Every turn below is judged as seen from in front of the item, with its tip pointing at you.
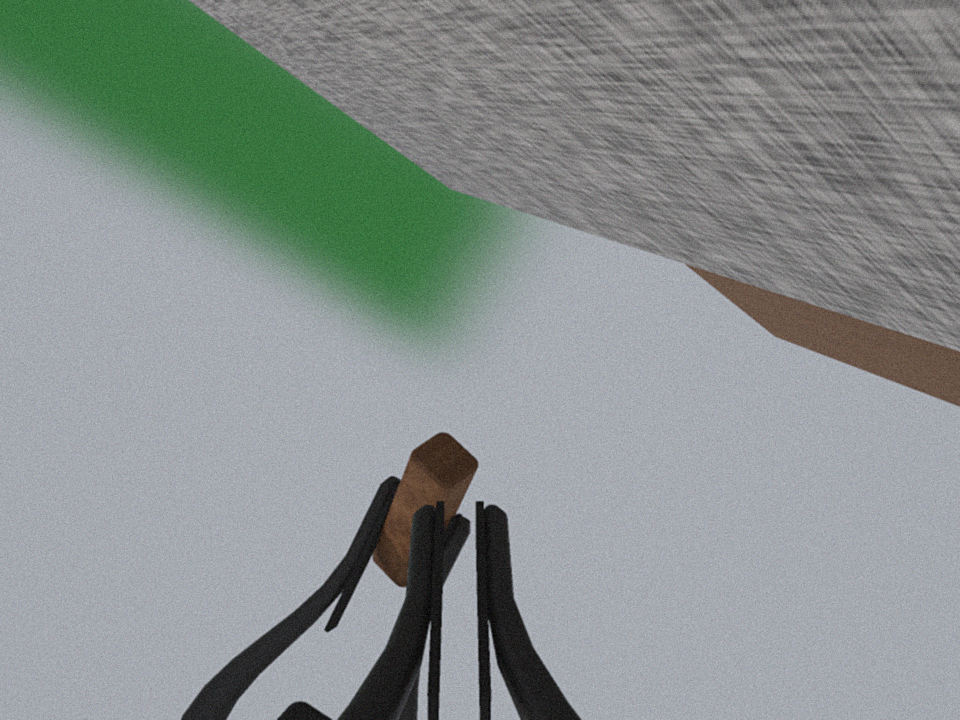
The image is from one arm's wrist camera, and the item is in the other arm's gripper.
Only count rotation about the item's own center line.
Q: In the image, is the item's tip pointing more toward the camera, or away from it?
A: toward
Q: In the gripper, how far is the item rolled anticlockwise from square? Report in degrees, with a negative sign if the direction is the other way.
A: -12
